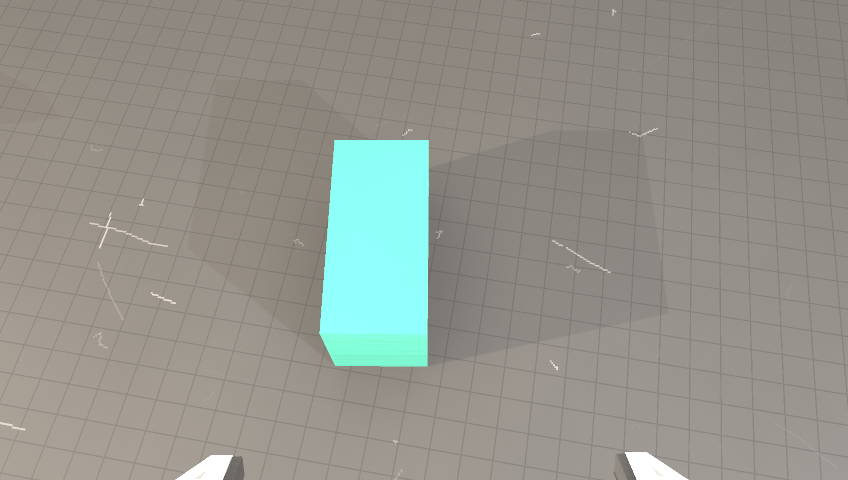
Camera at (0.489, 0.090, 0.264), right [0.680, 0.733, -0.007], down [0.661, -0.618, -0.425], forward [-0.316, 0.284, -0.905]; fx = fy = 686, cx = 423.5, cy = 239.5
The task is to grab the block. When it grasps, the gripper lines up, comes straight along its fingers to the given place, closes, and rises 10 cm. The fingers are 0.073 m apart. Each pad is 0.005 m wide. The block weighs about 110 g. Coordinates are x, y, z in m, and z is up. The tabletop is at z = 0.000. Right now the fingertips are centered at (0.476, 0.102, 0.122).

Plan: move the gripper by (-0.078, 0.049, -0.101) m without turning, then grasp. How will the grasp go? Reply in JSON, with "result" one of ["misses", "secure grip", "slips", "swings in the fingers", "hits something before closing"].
{"result": "secure grip"}

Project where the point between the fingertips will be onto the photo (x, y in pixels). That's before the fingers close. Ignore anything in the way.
(383, 253)

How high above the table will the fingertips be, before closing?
0.021 m
